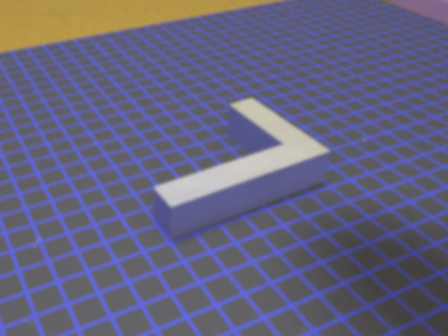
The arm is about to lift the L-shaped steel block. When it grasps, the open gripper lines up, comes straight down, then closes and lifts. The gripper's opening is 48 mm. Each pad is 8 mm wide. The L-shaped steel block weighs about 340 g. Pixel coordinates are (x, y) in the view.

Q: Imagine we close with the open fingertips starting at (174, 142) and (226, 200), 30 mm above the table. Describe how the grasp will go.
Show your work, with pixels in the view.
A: Way in: clear.
Between the pads: nothing. They close 10 mm short of it.
Answer: The fingers miss it, and close on air.
